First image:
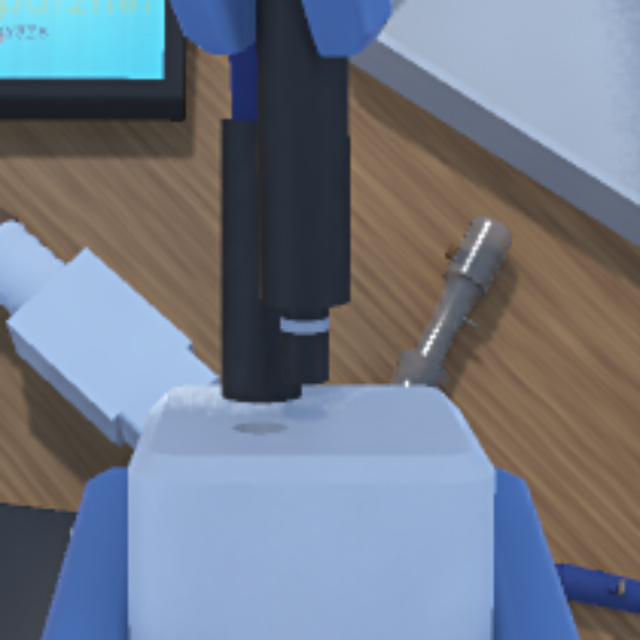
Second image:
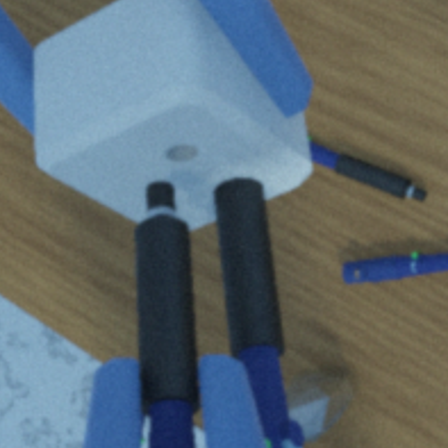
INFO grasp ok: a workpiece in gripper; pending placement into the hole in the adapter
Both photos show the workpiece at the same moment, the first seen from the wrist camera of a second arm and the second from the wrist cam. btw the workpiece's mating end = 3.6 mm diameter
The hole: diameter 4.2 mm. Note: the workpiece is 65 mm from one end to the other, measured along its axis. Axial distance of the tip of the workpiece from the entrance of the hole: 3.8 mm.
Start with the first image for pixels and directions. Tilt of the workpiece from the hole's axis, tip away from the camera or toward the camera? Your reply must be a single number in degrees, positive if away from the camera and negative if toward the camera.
4
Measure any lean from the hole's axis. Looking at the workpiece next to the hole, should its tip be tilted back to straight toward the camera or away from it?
Its tip should be tilted back toward the camera.
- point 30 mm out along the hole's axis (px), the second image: (203, 381)
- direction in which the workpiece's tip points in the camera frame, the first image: [0.01, 0.99, 0.16]
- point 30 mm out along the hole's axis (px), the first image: (260, 28)
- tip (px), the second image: (160, 188)
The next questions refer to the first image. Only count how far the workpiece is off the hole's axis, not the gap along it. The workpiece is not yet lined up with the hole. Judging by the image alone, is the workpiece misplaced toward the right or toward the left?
Toward the right
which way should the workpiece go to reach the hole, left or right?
left
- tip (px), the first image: (305, 379)
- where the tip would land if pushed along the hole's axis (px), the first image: (305, 429)
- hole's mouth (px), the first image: (260, 427)
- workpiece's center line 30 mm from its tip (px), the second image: (170, 415)
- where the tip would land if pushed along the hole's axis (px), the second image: (158, 162)
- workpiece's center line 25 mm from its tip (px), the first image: (303, 45)
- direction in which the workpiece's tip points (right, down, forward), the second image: [-0.03, -0.84, 0.54]
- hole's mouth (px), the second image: (181, 153)
